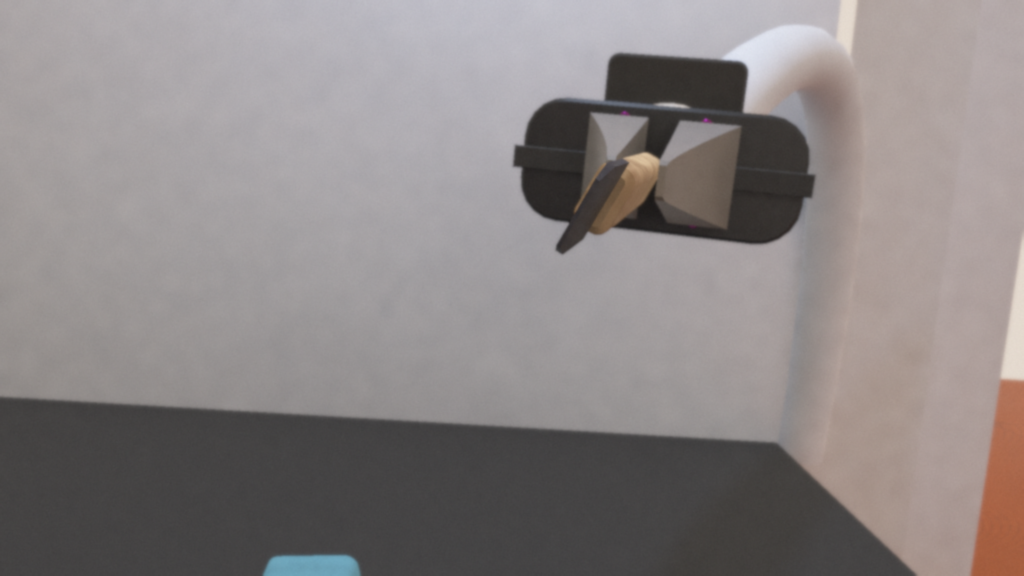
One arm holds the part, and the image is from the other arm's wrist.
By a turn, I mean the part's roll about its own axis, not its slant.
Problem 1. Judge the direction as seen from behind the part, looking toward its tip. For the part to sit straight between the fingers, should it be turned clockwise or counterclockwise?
clockwise
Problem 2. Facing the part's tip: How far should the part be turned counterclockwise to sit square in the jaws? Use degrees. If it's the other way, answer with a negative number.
+24.6
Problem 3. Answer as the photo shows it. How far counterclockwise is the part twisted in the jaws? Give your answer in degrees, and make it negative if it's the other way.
-24.6
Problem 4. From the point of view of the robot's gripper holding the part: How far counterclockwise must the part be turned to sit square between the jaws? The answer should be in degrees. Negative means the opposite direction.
-24.6
